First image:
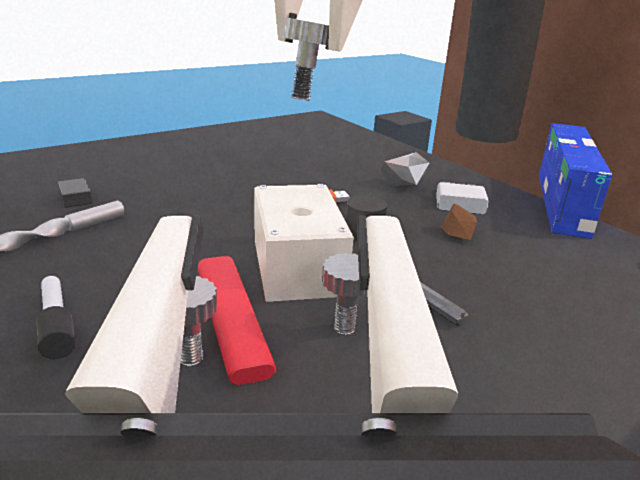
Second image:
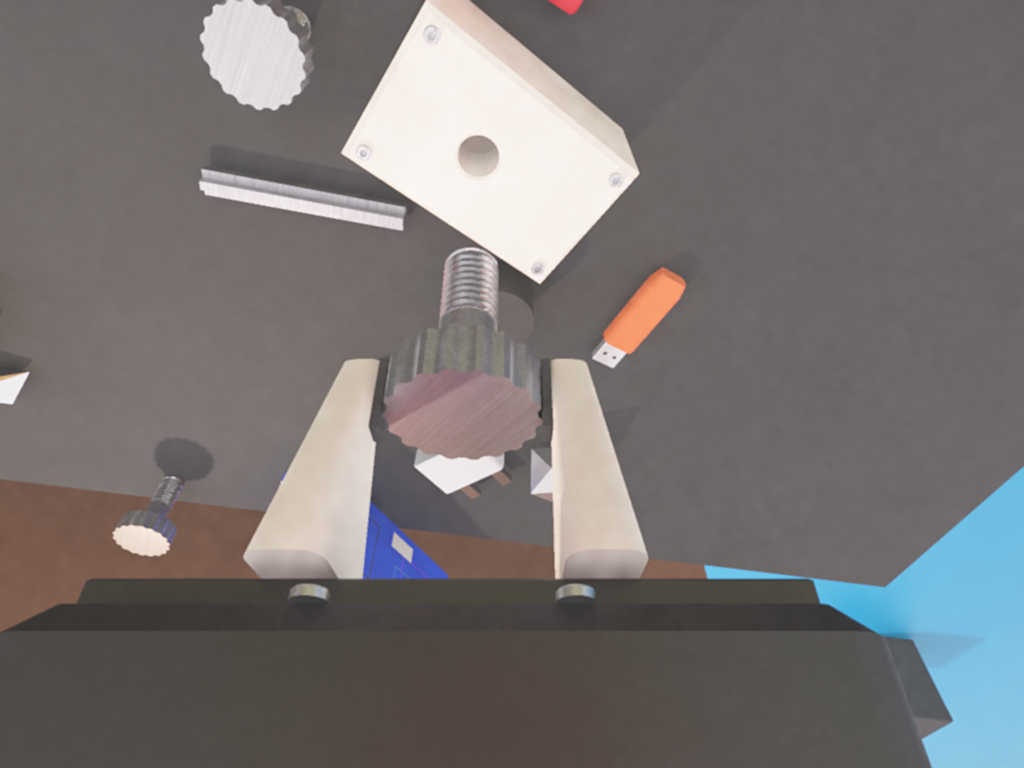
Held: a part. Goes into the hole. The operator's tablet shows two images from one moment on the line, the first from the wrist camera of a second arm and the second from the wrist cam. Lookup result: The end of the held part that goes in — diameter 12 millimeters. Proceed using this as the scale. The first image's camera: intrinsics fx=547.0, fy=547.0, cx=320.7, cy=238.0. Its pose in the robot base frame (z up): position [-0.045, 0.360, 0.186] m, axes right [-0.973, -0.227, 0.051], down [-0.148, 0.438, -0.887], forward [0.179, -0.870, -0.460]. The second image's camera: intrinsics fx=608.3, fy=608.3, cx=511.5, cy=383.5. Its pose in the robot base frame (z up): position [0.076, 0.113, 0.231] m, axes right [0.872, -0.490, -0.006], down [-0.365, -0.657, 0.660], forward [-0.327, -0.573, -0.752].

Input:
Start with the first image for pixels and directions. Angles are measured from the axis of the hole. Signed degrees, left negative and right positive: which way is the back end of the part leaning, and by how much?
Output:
+7°

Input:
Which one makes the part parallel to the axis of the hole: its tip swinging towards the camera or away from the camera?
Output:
away
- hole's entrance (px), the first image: (301, 211)
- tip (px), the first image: (300, 99)
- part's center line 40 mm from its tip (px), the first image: (312, 24)
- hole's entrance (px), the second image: (478, 157)
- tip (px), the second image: (471, 266)
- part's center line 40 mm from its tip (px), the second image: (463, 414)
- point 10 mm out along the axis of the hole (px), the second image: (476, 170)
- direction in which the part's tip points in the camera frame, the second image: [0.00, -0.79, 0.61]
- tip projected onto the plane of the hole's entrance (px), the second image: (484, 149)
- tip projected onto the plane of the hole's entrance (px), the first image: (296, 211)
